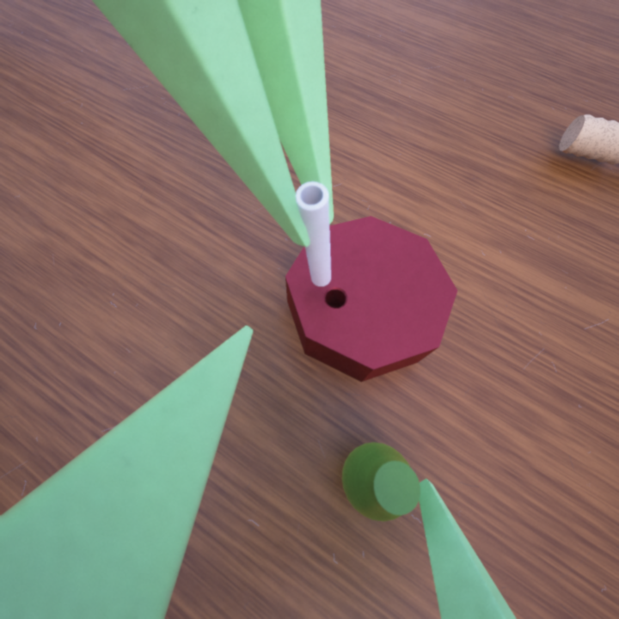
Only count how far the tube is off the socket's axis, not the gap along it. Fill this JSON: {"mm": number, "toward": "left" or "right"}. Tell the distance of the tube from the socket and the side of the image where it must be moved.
{"mm": 9, "toward": "right"}
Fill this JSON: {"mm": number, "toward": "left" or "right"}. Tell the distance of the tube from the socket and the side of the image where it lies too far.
{"mm": 9, "toward": "left"}
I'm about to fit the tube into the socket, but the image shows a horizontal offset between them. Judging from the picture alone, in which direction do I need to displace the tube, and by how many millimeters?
Right, 9 mm.
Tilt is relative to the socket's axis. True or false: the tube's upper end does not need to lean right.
false
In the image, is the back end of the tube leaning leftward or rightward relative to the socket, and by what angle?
Leftward, 5°
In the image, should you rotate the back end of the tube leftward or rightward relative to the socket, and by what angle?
Rightward, 5°
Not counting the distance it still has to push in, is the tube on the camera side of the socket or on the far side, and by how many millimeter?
On the far side, 4 mm.
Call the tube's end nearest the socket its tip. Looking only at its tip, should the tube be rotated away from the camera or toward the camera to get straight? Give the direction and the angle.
Toward the camera, 9°
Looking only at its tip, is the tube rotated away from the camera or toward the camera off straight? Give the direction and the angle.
Away from the camera, 9°
